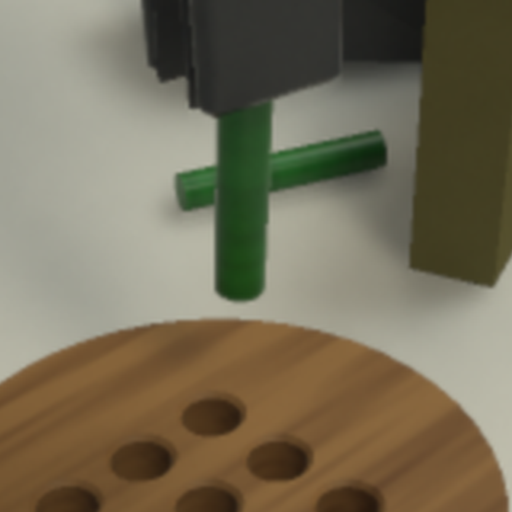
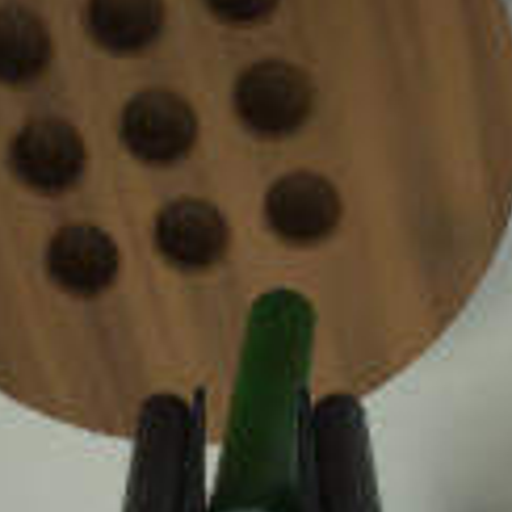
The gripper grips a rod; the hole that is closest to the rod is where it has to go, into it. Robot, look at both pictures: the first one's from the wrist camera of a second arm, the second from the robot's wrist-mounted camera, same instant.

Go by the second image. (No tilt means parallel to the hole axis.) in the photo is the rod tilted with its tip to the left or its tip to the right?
right
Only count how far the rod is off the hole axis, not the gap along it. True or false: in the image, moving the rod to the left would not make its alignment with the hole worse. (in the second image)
False
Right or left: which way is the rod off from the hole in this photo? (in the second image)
It's off to the left.
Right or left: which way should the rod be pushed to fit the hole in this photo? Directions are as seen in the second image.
It should be pushed to the right.
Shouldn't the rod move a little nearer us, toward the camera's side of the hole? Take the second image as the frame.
Yes
